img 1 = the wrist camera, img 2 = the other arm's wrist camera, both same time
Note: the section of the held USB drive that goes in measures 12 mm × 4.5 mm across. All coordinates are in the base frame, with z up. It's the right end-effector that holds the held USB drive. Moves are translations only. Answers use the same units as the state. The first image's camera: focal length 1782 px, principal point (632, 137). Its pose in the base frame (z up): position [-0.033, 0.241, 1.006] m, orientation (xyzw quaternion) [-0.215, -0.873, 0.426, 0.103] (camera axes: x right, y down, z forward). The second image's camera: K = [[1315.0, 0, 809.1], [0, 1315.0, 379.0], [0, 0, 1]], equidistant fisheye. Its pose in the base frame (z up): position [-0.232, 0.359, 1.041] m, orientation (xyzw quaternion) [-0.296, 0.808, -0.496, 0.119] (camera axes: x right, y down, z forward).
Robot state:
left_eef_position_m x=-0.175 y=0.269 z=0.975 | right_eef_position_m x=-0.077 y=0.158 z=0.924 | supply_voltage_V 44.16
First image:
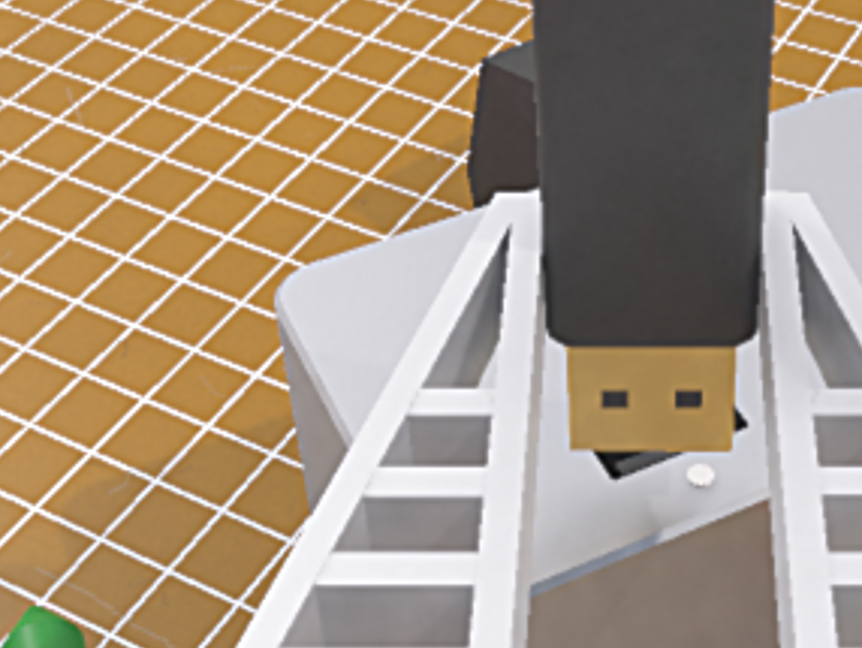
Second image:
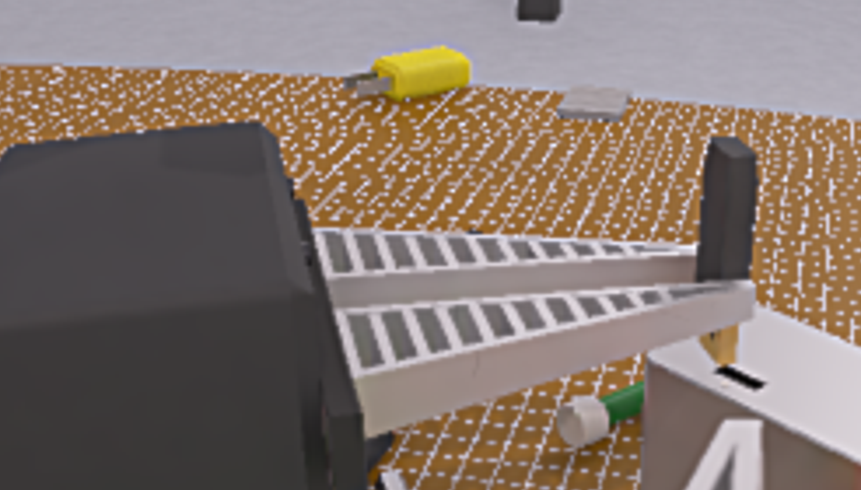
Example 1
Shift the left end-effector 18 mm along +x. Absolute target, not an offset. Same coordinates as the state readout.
x=-0.157 y=0.269 z=0.975
